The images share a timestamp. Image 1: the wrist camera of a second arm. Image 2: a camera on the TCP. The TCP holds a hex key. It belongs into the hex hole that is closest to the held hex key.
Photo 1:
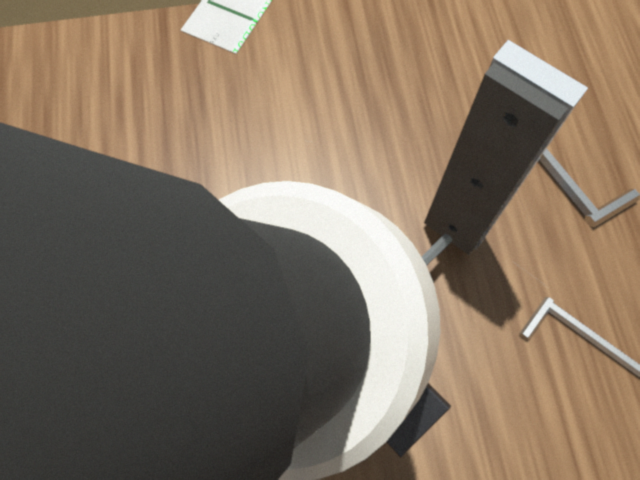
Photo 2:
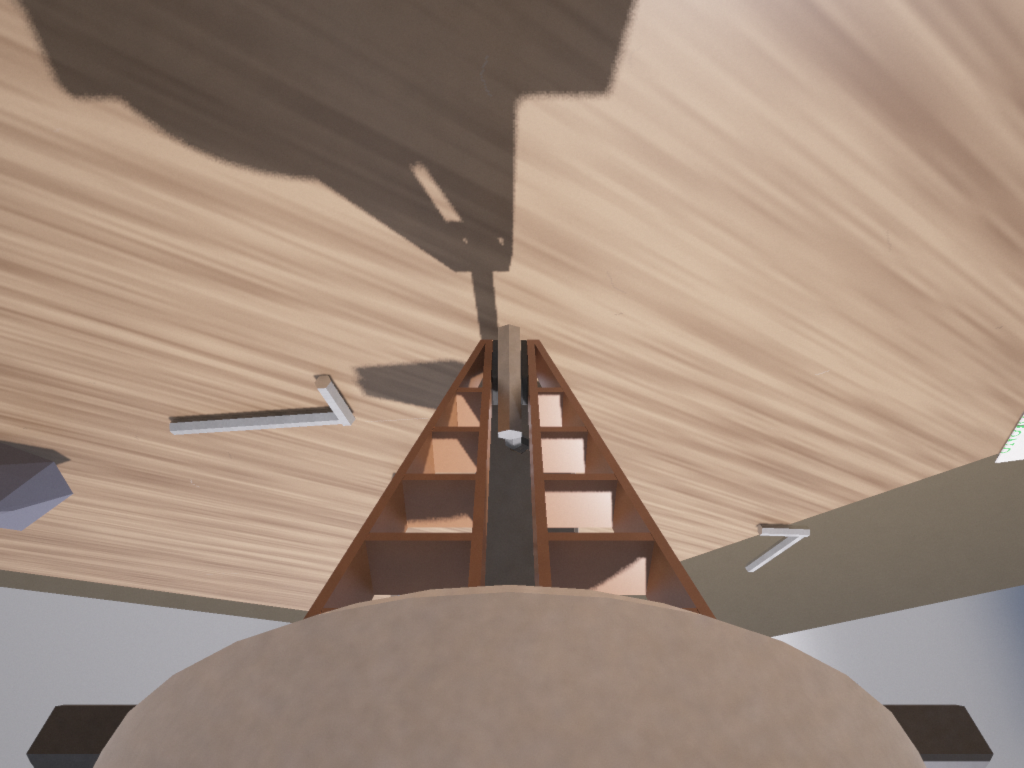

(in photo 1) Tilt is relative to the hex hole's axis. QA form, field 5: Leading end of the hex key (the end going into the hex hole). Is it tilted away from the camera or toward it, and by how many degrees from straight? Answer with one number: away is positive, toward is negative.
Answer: 6°

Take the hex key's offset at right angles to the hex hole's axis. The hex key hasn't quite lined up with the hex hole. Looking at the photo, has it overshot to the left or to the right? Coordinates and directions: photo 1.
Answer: It has overshot to the right.

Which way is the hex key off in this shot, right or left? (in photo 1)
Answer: It's off to the right.

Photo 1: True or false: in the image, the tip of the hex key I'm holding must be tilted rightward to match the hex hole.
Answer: False

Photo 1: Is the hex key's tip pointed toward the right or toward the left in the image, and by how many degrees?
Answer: Toward the right, 7°

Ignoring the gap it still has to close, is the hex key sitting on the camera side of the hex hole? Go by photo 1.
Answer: Yes

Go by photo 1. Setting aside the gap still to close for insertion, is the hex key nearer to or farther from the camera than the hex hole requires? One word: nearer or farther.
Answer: nearer
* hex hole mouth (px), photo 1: [452, 228]
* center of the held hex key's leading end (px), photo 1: [448, 237]
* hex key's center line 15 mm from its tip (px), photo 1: [429, 255]
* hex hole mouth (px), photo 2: [520, 443]
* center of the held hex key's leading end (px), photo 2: [513, 441]
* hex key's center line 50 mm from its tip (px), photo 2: [510, 367]
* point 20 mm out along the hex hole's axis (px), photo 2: [512, 413]
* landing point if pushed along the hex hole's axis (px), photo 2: [515, 451]
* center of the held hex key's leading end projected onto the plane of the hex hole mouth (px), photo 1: [455, 228]

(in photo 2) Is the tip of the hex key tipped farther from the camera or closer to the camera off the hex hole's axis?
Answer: farther
